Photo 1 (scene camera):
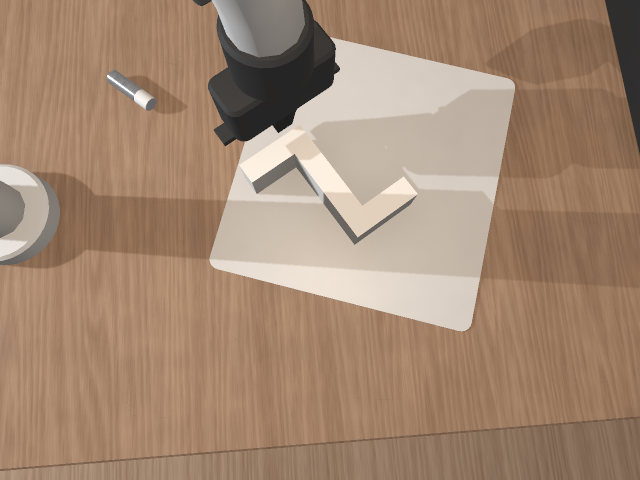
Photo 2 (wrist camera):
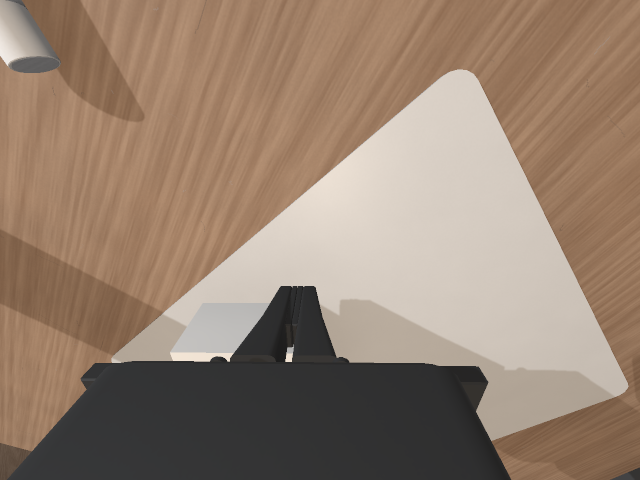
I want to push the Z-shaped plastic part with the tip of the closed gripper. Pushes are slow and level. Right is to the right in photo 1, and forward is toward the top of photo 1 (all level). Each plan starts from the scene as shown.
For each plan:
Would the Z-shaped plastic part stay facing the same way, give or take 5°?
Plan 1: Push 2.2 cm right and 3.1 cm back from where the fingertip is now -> Yes.
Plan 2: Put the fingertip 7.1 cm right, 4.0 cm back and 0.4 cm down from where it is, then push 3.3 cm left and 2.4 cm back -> Yes.
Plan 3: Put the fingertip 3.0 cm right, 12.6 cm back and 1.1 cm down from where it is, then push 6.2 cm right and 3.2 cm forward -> No.
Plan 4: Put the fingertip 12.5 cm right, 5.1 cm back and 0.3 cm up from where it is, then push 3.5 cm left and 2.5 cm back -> No.
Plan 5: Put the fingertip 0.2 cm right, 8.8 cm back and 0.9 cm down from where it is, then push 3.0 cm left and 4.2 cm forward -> No.
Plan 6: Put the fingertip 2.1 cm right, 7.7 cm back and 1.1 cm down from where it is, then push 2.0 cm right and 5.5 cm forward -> No.
